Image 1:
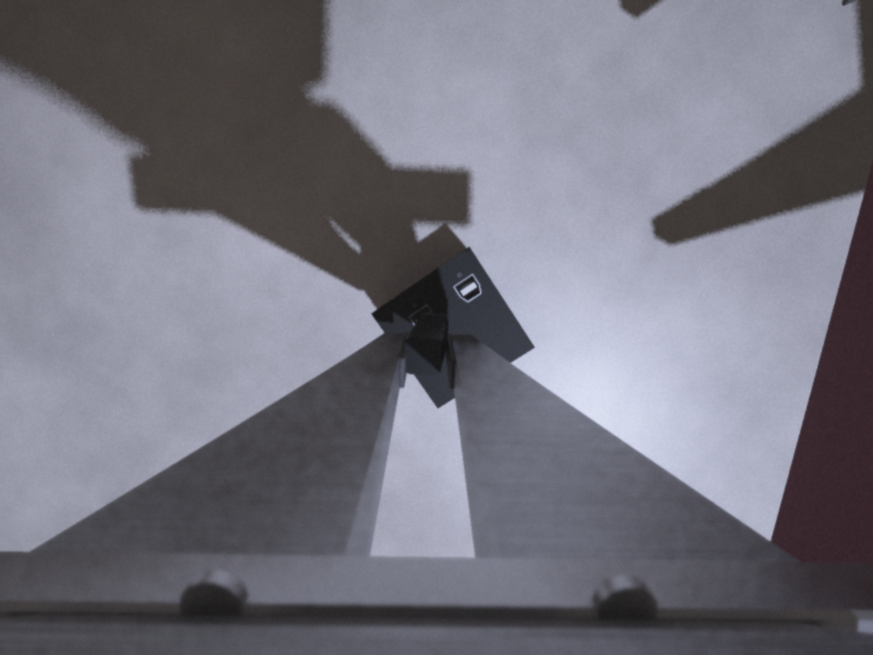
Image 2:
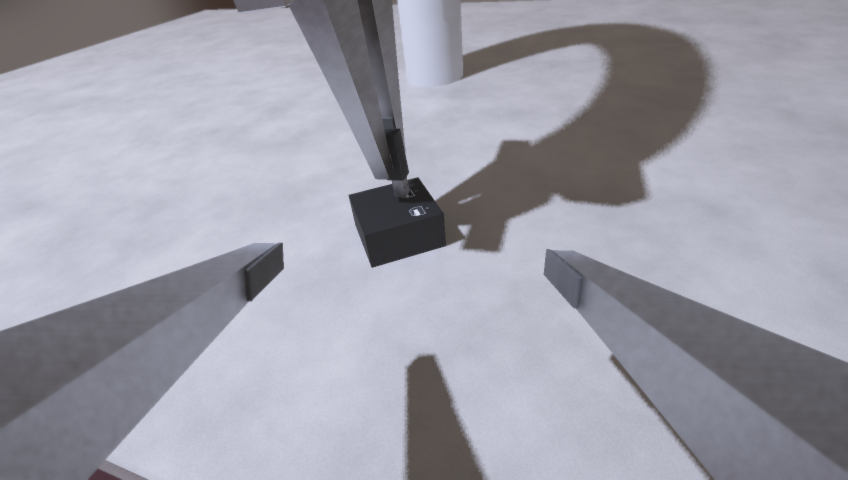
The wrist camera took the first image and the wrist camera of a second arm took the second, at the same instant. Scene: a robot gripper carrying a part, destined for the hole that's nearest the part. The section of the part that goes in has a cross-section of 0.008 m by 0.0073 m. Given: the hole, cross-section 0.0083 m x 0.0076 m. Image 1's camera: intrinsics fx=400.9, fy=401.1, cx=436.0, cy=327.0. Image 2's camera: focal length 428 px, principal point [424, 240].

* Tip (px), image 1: [436, 322]
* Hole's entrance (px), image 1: [423, 319]
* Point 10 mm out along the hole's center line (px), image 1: [421, 323]
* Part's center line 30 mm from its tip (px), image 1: [427, 346]
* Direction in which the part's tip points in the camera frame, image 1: [0.10, -0.27, 0.96]
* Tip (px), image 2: [402, 194]
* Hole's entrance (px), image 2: [406, 193]
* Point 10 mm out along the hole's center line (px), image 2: [404, 180]
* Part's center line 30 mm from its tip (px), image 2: [392, 148]
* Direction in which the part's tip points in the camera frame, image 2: [0.16, 0.83, 0.54]
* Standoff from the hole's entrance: 3.0 mm
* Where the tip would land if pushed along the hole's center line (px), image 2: [402, 198]
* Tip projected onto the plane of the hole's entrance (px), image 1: [437, 320]
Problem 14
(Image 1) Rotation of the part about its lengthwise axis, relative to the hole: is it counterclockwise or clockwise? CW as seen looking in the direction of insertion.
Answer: Clockwise
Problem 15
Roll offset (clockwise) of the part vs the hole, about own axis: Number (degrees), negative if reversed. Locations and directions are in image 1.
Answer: 36
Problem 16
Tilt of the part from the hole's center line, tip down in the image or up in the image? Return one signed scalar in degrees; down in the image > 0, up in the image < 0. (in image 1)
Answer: -6
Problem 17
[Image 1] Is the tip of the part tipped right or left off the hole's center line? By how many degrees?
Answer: Right, 4°
